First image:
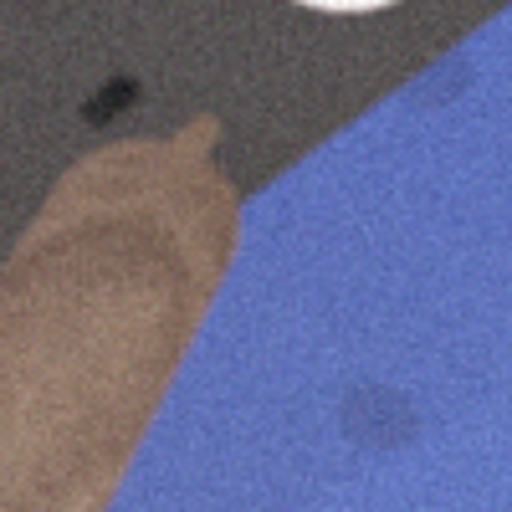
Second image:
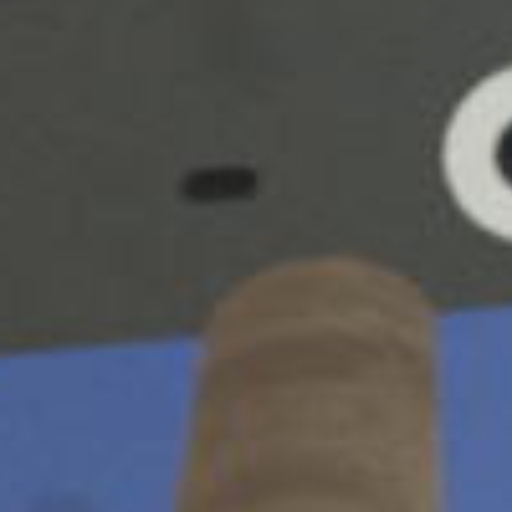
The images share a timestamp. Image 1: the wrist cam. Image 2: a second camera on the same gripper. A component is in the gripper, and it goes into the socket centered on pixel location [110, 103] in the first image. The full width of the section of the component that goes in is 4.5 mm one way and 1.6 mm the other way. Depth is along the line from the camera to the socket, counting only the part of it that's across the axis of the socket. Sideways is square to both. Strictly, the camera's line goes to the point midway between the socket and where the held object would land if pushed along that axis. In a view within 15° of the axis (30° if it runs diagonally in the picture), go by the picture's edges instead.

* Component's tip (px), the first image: (192, 138)
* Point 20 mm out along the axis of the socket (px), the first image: (3, 273)
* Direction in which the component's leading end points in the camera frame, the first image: [0.44, -0.45, 0.78]
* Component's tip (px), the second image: (325, 268)
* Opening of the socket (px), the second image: (219, 185)
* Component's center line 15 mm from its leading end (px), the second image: (316, 382)
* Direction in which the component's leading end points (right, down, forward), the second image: [0.06, -0.30, 0.95]
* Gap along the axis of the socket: 5.8 mm
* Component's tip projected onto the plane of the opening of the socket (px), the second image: (324, 230)
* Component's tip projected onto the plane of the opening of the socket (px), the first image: (218, 91)
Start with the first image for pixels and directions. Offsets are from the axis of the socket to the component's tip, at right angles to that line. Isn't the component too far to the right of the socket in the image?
Yes
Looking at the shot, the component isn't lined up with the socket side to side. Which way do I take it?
Left
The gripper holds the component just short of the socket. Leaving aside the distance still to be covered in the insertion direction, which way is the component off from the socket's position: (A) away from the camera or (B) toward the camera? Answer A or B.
B
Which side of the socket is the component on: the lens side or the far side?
the lens side
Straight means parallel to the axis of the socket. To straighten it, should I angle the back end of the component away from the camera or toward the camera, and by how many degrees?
Toward the camera, 2 degrees
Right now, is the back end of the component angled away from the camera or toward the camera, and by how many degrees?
Away from the camera, 2 degrees
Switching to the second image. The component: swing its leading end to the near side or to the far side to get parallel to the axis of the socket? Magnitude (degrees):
0°
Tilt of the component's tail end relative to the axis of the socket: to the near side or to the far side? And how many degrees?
0°
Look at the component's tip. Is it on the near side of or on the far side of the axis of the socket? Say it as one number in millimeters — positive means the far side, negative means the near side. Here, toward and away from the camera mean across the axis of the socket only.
+2.8
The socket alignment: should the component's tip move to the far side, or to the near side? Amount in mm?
2.8 mm to the near side
